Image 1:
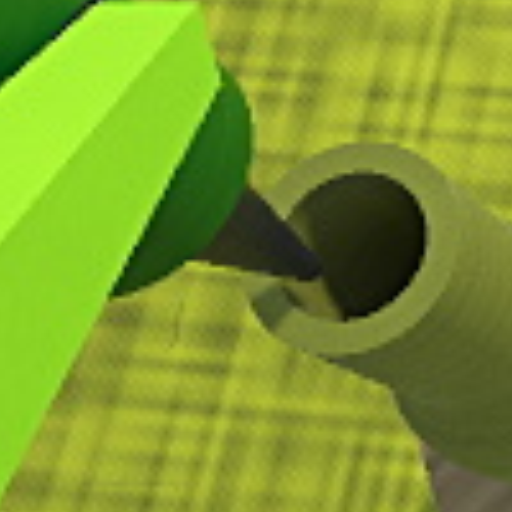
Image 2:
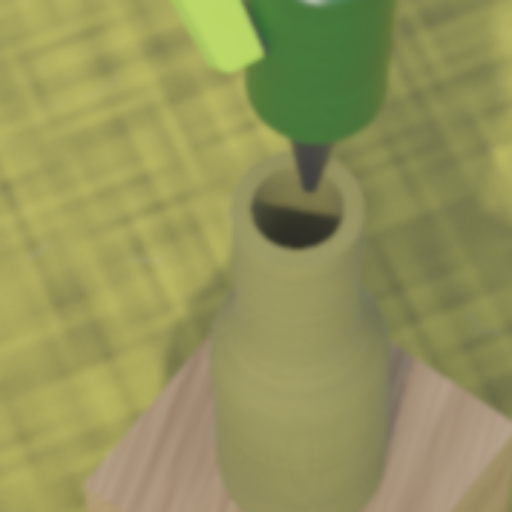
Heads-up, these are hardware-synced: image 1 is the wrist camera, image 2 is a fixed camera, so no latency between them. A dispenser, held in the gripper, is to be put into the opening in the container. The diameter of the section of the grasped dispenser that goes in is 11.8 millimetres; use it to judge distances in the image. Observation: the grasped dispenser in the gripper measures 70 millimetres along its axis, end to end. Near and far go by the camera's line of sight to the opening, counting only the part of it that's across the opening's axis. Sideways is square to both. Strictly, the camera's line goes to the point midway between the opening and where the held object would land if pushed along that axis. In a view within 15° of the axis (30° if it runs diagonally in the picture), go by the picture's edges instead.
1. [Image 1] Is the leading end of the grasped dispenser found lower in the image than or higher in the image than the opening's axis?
Lower
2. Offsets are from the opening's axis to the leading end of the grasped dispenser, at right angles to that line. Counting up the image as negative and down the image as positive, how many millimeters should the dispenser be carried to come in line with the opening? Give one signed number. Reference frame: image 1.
-3.6 mm
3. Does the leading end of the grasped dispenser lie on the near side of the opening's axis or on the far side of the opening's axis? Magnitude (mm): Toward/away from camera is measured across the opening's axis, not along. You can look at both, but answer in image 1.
1.9 mm to the far side
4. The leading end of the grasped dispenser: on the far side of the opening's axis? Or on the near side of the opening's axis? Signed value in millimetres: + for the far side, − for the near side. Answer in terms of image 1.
1.9
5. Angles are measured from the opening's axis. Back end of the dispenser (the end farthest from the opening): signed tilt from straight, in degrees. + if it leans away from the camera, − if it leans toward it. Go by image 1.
2°
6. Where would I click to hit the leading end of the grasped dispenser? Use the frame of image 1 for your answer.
(310, 269)
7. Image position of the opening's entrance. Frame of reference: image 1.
(351, 245)
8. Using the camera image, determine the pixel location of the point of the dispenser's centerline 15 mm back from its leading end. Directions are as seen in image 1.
(229, 225)
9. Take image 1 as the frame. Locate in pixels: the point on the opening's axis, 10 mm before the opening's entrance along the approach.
(304, 217)
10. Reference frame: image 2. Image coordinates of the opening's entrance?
(297, 208)
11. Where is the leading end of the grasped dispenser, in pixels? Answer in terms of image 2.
(309, 186)
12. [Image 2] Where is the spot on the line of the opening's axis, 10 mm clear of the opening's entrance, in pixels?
(296, 177)
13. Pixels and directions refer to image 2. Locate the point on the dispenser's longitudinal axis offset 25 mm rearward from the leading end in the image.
(314, 104)
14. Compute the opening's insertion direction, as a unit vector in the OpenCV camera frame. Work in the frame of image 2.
[0.02, 0.43, 0.90]
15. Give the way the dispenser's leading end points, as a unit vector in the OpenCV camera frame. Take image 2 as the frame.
[-0.01, 0.43, 0.90]
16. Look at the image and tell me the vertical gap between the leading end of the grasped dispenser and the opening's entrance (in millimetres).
0.2
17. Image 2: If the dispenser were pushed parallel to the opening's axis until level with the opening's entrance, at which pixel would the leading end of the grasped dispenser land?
(309, 187)
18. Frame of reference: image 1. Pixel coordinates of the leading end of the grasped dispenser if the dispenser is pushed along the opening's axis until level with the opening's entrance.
(310, 270)
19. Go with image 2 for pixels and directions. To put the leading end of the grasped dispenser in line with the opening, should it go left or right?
Left
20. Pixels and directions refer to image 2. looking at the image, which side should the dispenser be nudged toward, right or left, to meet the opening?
left
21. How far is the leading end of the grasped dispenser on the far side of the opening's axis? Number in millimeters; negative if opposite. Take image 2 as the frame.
3.7
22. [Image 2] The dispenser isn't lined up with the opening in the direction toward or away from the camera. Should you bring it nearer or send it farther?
Nearer
